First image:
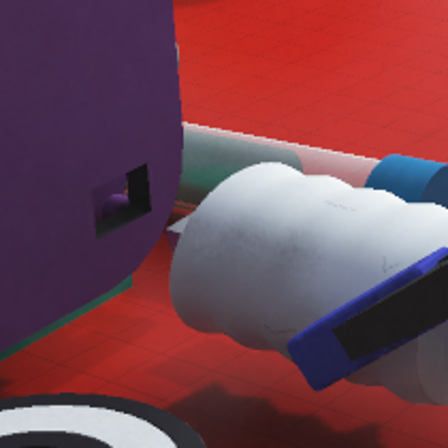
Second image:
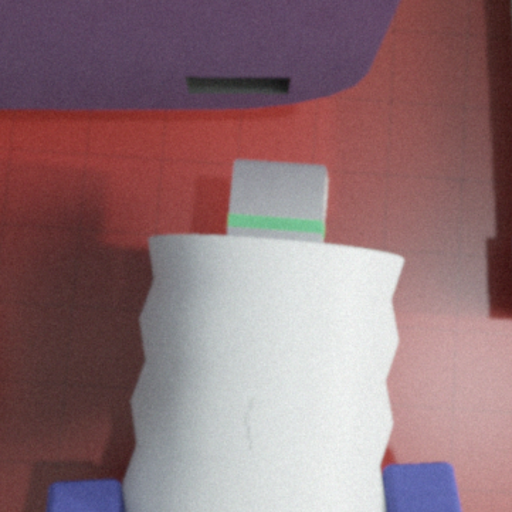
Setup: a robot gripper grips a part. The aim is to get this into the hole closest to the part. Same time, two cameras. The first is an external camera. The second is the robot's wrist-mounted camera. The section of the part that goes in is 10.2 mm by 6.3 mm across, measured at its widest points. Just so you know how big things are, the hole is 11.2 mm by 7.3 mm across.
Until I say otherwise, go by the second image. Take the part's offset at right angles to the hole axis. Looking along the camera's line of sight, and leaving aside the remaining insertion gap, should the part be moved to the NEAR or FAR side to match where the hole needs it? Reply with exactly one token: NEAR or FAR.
NEAR
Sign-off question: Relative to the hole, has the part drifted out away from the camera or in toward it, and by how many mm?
Out away from the camera, 5.1 mm
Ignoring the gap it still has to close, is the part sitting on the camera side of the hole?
No
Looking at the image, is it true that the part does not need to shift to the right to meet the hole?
Yes
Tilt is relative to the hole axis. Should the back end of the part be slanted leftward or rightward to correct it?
It should be slanted rightward.
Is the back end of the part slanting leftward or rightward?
It slants leftward.
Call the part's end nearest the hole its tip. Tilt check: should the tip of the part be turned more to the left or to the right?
left
